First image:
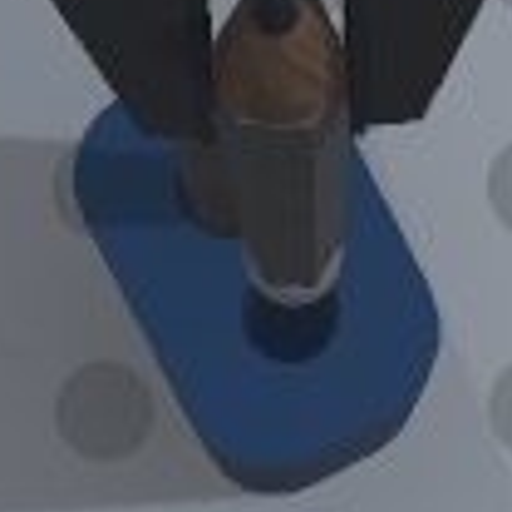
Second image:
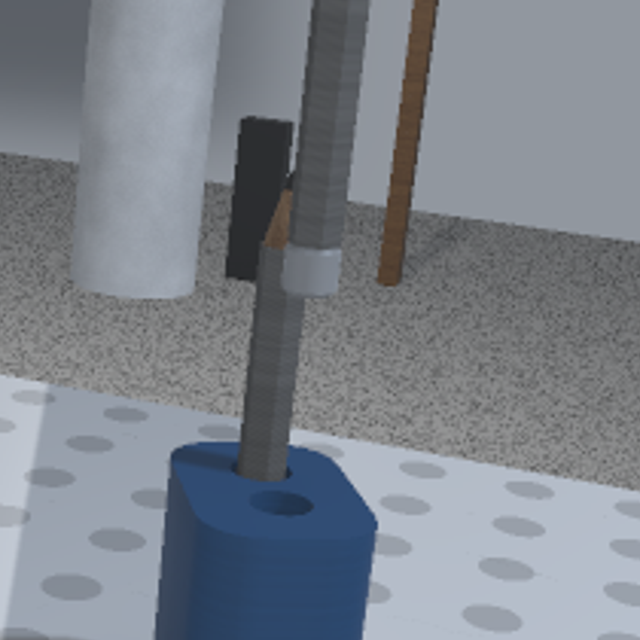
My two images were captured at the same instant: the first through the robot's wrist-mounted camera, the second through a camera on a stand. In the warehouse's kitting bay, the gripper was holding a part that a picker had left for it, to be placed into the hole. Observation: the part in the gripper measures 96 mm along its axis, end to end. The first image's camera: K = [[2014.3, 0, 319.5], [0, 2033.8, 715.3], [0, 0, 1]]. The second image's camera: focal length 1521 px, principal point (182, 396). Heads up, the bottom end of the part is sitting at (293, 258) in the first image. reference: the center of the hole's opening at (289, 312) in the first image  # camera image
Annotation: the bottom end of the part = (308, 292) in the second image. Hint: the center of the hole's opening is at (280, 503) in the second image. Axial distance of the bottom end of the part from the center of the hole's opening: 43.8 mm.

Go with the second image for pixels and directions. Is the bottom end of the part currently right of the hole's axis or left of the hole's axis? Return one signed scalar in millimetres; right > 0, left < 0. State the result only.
0.7
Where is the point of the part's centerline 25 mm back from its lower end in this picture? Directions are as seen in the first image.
(290, 213)
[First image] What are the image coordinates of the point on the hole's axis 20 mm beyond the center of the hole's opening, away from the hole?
(287, 287)
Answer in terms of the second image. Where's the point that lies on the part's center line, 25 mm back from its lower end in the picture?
(323, 162)
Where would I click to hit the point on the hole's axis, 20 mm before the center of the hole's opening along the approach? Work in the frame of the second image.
(291, 408)
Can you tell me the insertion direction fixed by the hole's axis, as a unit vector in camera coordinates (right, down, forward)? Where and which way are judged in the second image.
[-0.09, 0.95, 0.30]
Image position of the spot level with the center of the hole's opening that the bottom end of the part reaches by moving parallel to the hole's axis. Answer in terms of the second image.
(283, 505)
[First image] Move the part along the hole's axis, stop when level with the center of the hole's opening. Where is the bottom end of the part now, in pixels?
(296, 317)
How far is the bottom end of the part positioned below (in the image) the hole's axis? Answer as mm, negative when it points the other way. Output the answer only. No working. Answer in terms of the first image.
0.7
